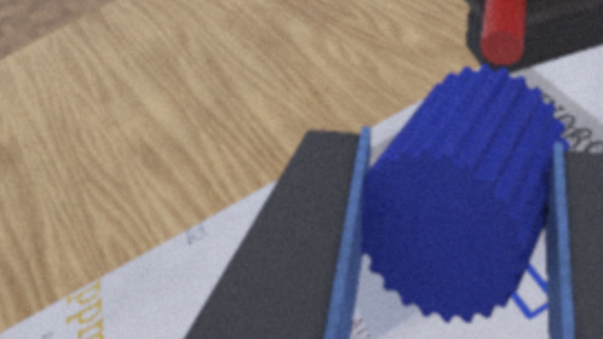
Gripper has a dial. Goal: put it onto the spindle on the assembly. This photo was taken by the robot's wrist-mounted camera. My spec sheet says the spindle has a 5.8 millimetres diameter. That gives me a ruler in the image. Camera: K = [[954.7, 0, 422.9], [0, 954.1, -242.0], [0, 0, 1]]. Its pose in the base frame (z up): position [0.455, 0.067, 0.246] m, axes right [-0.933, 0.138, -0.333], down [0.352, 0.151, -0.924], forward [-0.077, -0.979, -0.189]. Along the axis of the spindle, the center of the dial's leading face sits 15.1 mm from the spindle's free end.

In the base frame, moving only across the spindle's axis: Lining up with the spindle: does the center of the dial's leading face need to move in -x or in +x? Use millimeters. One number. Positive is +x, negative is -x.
-0.5
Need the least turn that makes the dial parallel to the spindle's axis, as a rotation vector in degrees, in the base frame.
[-16, 7, 8]
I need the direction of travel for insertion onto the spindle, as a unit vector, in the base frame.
[-0.33, -0.93, 0.14]
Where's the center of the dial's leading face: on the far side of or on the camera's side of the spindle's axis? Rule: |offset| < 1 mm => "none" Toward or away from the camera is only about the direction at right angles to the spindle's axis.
far side
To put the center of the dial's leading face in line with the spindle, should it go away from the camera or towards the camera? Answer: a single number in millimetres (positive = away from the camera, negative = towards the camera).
-1.6
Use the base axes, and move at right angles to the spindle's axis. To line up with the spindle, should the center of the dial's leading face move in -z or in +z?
+z
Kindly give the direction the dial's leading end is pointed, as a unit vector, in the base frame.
[-0.46, -0.87, -0.17]
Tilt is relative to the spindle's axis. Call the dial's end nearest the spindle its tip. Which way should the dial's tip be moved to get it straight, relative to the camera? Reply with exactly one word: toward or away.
toward
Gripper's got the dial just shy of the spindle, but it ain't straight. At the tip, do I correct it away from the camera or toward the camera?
Toward
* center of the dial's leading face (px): (493, 138)
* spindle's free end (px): (501, 48)
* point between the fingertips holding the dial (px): (459, 174)
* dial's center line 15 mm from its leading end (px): (453, 207)
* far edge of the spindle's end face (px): (500, 64)
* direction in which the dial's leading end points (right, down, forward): [0.36, -0.14, 0.92]
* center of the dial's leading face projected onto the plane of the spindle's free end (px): (501, 57)
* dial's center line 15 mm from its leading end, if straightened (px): (484, 240)
